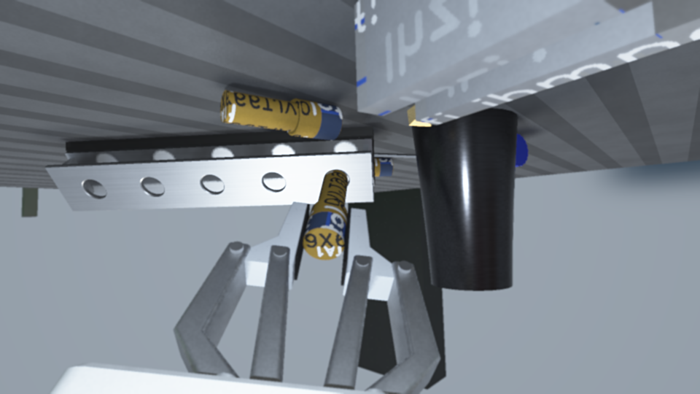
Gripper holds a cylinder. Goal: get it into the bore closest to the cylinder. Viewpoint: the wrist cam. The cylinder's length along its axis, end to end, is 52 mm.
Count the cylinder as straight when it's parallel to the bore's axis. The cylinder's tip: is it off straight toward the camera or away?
Away, by 3°.
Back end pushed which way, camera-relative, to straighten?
Away from the camera.
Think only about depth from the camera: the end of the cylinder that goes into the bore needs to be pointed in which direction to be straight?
Toward the camera
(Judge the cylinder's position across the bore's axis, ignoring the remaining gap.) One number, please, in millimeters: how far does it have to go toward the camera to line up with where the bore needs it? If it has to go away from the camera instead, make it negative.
-11.6 mm
